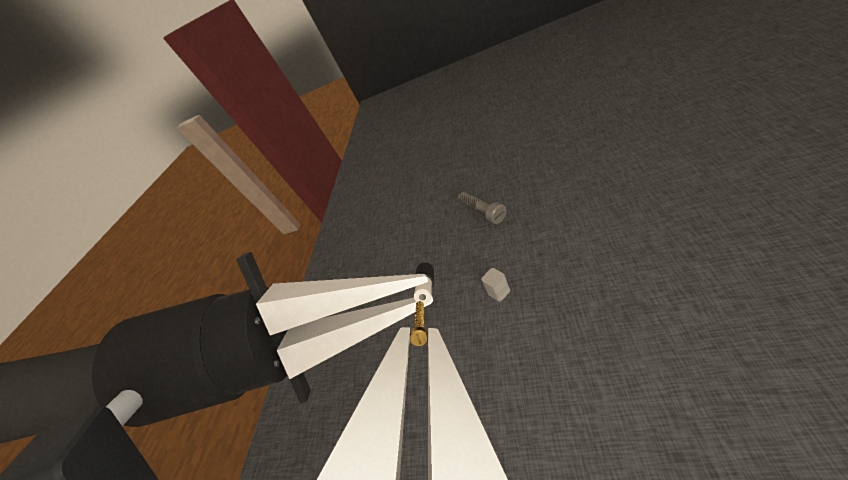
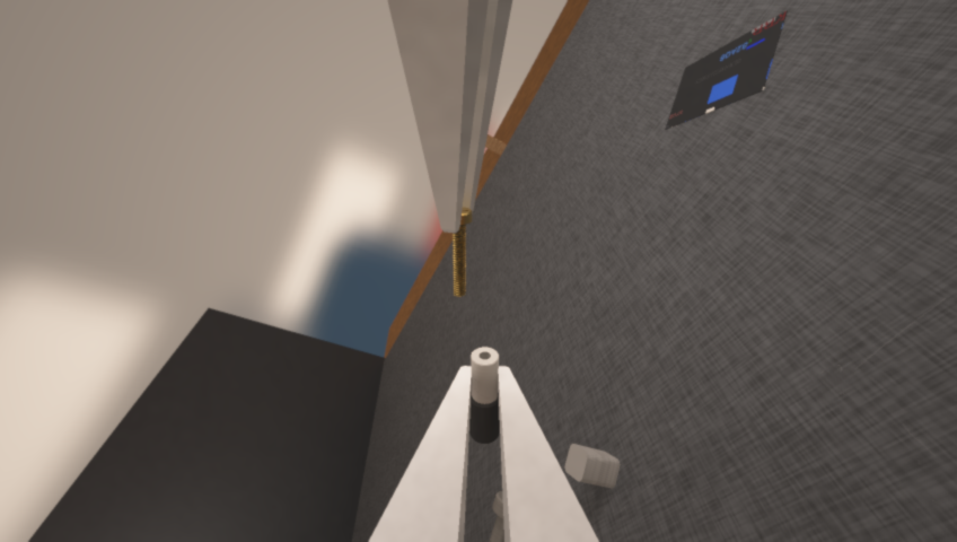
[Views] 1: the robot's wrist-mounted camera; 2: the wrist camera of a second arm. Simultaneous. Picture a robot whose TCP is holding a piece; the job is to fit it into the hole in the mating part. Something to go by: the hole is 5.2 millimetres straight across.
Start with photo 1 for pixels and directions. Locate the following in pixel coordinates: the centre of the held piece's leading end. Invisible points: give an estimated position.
[419, 304]

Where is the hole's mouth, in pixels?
[422, 297]

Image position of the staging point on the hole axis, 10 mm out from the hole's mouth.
[421, 304]

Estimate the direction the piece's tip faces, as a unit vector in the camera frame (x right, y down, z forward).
[0.01, -0.31, 0.95]

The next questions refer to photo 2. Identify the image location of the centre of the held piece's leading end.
[459, 293]

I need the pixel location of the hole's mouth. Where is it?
[484, 355]

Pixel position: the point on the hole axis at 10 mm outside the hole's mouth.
[484, 337]

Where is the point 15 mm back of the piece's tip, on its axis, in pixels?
[459, 259]

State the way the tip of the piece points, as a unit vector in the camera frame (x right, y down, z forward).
[-0.02, 0.90, 0.44]

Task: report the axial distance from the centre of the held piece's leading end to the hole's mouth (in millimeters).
29.6 mm

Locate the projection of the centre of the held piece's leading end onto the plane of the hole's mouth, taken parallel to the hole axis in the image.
[461, 351]

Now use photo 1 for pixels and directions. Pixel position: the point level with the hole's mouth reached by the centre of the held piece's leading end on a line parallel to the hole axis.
[422, 283]

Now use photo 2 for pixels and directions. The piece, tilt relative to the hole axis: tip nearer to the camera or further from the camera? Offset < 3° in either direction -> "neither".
neither

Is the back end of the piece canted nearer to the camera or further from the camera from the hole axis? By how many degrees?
Further, 2°

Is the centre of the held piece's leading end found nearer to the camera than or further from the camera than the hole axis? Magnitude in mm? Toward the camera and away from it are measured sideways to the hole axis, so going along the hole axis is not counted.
Further, 2.9 mm
